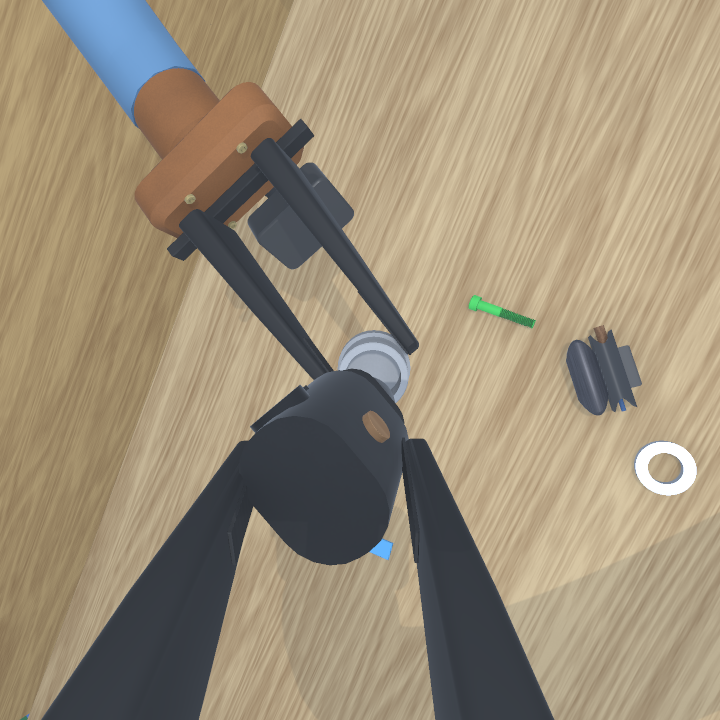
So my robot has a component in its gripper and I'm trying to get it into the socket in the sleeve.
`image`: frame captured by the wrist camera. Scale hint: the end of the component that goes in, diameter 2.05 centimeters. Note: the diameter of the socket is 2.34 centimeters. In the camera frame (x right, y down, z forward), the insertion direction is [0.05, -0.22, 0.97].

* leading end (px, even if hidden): [368, 400]
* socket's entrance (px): [373, 377]
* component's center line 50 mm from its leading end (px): [334, 457]
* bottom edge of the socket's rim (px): [372, 404]
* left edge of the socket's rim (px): [345, 377]
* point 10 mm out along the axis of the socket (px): [372, 383]

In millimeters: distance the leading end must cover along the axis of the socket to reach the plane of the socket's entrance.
Can't tell exactly from nearly end-on: roughly 15 to 37 mm. A look from the side would help.
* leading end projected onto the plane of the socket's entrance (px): [370, 379]
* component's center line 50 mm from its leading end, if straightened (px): [362, 458]

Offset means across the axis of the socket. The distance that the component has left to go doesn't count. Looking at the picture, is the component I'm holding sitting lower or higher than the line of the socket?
lower

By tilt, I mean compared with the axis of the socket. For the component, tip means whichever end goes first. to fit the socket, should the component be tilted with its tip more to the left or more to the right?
left

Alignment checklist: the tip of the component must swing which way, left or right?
left
